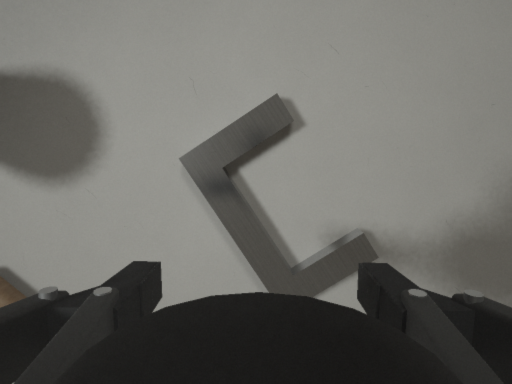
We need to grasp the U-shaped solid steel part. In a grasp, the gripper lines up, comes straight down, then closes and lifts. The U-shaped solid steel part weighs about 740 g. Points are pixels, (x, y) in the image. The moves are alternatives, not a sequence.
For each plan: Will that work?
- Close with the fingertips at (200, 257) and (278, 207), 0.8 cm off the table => Yes
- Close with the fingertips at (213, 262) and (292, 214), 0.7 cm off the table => Yes
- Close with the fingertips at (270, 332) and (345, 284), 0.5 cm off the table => No
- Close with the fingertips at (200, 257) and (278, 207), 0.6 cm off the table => Yes
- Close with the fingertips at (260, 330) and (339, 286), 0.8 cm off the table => No
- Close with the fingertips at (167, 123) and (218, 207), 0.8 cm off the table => No
